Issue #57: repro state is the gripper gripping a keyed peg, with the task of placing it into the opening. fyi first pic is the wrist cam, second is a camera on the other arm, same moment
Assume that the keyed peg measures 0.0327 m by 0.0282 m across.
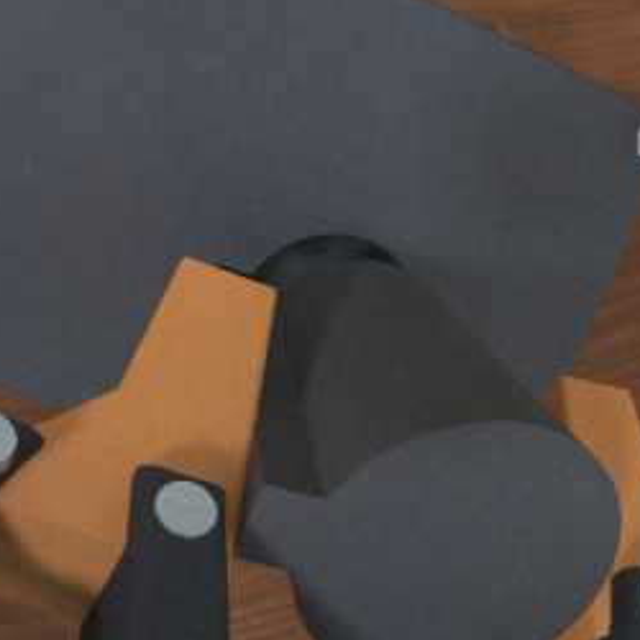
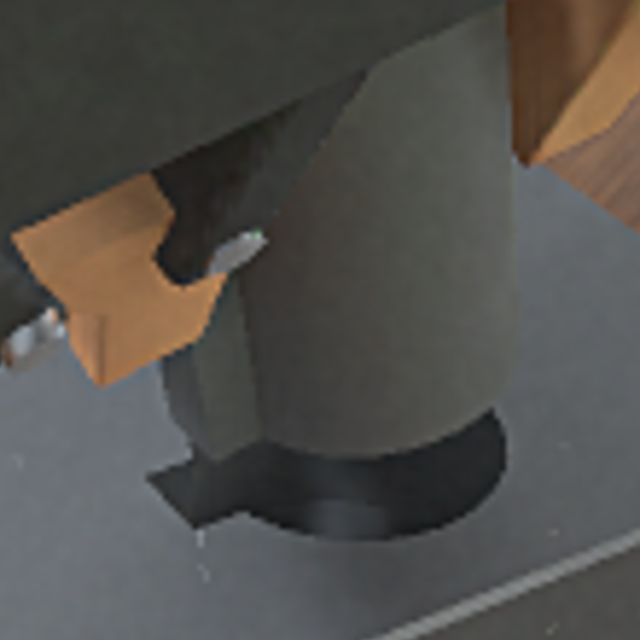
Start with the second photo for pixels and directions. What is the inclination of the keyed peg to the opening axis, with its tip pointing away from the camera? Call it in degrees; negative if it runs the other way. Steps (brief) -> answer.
If it were straight, the keyed peg would be seen about 55° from end-on
It's seen about 49° from end-on
Its back end leans 55 - 49 = 6° nearer to the camera, so its tip points further from the camera
Answer: 6
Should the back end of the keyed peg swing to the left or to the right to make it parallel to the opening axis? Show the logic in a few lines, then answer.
Tip at (365, 347)
20 mm back along its center line: (345, 169)
If it were straight, that would be at (381, 154)
The difference has a component of 34.6 px to the left
At about 11.84 px/mm, that's 34.6 / 11.84 = 2.9 mm
Its back end leans asin(2.9 / 20) = 8° that way, so its tip points to the right
Answer: Right
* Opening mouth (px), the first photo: (326, 327)
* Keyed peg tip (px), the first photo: (356, 355)
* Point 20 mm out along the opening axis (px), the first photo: (376, 384)
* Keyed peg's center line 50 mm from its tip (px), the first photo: (461, 559)
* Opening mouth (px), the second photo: (348, 438)
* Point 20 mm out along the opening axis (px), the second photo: (363, 256)
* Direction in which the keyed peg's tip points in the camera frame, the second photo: [0.09, 0.73, 0.68]
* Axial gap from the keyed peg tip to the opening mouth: 10.0 mm
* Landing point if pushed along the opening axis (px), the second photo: (358, 435)
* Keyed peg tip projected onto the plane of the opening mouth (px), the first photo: (332, 329)
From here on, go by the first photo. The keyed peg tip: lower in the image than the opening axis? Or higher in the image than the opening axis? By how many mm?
Lower, 0.4 mm
